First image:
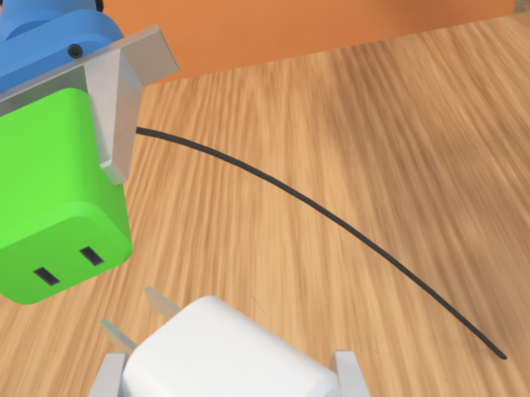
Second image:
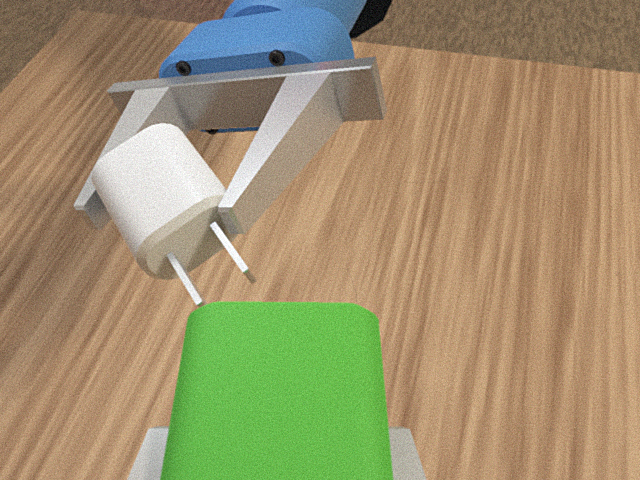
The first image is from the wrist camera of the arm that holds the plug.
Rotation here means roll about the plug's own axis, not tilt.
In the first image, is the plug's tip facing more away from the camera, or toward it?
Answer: away

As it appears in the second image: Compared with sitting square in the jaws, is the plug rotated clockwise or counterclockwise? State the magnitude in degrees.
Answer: clockwise, 9.2 degrees

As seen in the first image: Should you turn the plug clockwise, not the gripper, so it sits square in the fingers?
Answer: yes
